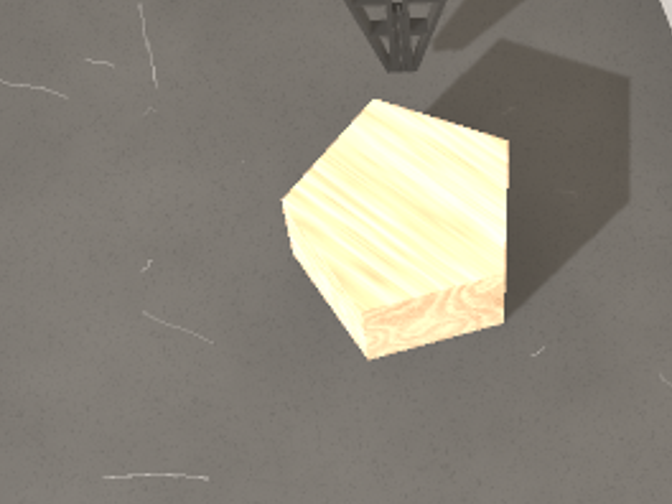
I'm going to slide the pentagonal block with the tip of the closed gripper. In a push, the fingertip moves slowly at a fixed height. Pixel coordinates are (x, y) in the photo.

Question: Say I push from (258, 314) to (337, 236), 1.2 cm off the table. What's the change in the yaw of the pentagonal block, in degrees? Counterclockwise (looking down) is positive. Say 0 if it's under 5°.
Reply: -18
